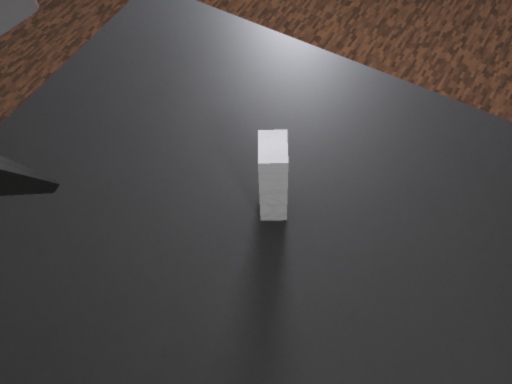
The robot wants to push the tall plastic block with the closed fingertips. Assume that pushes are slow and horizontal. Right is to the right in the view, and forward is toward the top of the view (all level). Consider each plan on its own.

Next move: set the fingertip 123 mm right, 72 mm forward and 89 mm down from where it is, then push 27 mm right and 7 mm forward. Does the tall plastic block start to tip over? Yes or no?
Yes

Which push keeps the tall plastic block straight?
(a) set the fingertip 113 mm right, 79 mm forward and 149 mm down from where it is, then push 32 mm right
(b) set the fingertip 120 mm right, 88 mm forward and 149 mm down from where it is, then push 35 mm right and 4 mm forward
(a)

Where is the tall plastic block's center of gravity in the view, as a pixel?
(273, 177)
